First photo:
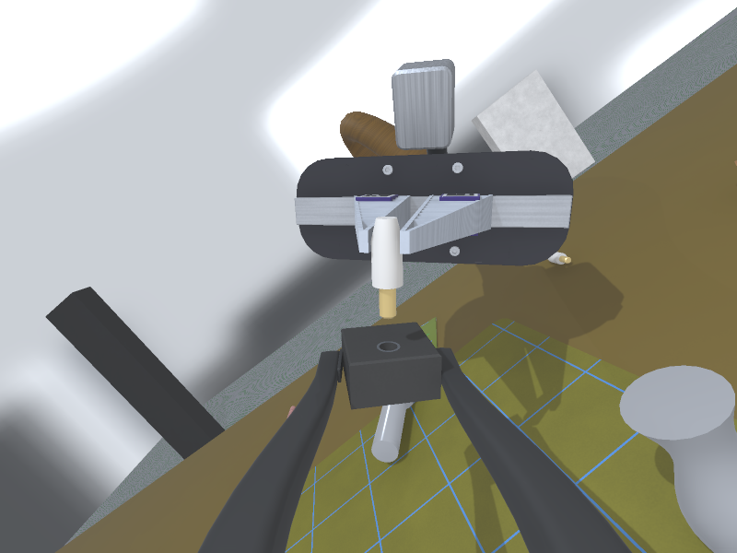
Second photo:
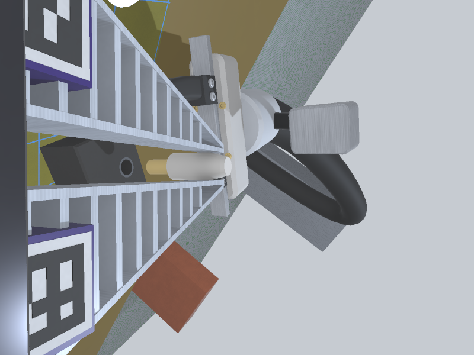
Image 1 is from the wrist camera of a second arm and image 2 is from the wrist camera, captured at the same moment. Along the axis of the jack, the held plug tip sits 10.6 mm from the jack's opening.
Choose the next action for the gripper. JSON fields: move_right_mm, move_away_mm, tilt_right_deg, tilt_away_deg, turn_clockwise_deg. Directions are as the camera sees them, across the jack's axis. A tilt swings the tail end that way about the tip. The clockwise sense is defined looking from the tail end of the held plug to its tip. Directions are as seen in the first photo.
{"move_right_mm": 0.0, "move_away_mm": 0.0, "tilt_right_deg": 0, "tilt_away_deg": 0, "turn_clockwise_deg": 0}
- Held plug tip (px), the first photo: (387, 316)
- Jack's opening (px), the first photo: (388, 346)
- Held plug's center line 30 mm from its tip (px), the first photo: (386, 224)
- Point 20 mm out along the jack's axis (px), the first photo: (387, 289)
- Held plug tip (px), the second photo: (149, 167)
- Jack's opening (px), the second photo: (126, 167)
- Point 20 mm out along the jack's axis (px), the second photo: (170, 166)
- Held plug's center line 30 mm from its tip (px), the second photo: (222, 166)
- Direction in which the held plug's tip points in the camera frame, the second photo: [-0.93, -0.01, 0.37]
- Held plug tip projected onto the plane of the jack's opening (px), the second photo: (126, 167)
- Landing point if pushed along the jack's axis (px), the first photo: (388, 346)
